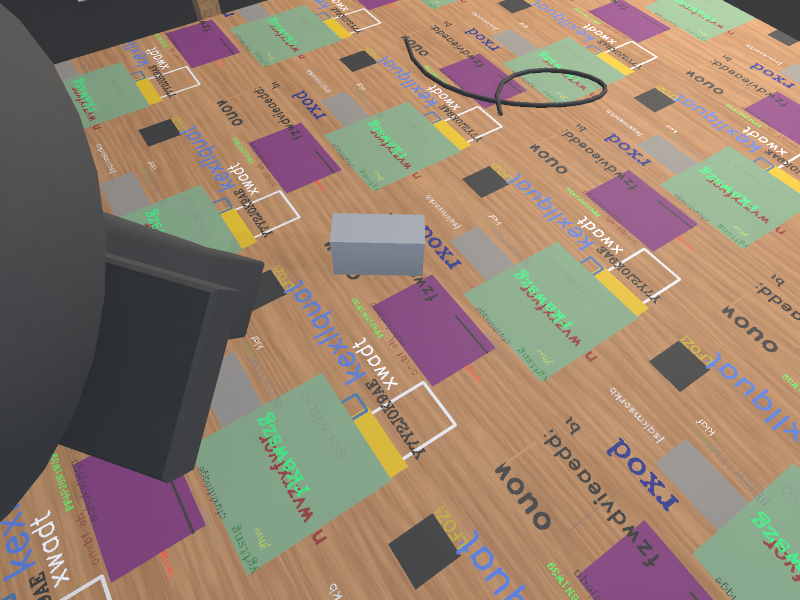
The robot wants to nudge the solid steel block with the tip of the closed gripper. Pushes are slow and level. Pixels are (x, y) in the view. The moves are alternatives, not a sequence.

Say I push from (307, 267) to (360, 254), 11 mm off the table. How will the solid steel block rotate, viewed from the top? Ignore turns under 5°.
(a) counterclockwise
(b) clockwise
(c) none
c

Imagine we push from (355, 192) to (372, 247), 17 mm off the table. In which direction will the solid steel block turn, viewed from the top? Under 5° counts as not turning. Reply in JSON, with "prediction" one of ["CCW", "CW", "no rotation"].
{"prediction": "CCW"}

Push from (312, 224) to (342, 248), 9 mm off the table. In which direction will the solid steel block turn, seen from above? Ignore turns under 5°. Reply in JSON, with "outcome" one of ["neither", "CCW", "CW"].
{"outcome": "CCW"}

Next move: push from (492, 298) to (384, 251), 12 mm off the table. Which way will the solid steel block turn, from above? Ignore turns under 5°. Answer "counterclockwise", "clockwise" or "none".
counterclockwise
